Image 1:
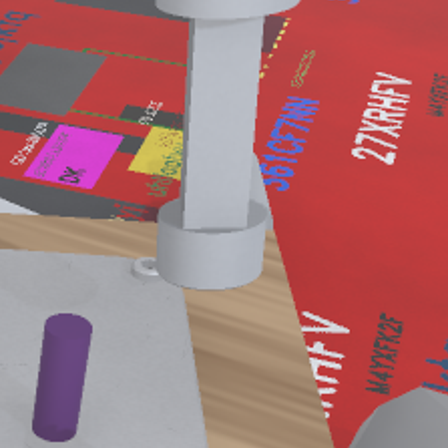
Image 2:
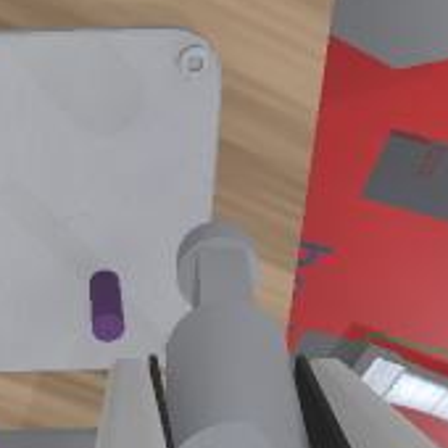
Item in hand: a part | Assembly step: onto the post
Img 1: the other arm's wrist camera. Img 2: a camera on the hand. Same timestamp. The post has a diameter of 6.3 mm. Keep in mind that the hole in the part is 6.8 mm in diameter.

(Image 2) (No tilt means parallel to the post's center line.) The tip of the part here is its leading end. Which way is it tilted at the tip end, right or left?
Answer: right
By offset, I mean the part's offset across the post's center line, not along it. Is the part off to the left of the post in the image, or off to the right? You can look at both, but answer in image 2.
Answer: It's off to the right.
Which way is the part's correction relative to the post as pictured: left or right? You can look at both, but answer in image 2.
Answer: Left
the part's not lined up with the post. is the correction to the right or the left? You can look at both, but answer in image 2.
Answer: to the left
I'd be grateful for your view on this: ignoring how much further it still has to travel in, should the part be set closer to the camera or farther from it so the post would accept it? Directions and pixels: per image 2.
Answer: farther
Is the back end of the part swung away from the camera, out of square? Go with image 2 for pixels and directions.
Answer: No
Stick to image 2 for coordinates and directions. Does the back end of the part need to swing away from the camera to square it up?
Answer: Yes
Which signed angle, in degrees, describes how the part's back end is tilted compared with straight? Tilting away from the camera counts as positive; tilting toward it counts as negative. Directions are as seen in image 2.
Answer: -7.4°
